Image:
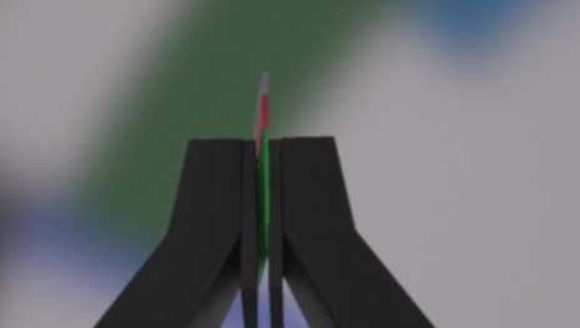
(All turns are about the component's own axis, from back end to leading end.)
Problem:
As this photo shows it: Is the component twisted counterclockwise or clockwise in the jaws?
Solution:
clockwise
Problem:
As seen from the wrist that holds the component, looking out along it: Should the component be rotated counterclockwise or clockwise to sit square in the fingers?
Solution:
counterclockwise
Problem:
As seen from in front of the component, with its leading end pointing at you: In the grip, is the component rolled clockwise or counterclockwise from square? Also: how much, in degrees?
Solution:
6 deg counterclockwise
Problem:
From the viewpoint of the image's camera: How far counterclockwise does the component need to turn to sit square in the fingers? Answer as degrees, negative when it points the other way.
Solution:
6
